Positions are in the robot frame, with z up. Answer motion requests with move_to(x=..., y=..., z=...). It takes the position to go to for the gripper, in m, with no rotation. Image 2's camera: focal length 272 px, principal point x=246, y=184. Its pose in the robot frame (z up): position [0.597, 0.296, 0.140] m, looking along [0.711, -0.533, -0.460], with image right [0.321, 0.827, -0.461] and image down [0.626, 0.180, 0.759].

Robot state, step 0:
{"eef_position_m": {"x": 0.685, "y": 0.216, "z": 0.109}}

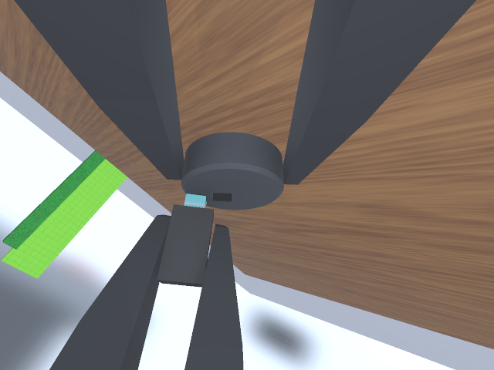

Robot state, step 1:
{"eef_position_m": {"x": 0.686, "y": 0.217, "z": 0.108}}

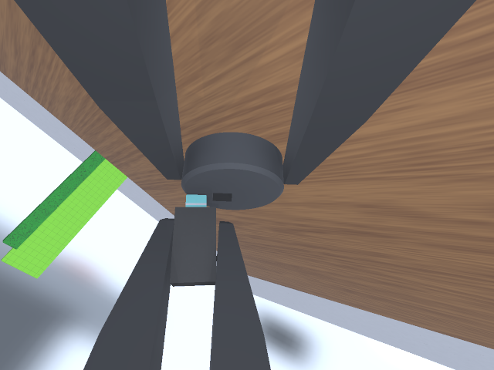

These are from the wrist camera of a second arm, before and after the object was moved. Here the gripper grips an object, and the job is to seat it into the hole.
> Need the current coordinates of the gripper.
{"x": 0.686, "y": 0.217, "z": 0.108}

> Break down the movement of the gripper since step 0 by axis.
{"x": 0.001, "y": 0.001, "z": -0.001}

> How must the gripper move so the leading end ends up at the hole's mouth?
move_to(x=0.690, y=0.226, z=0.102)
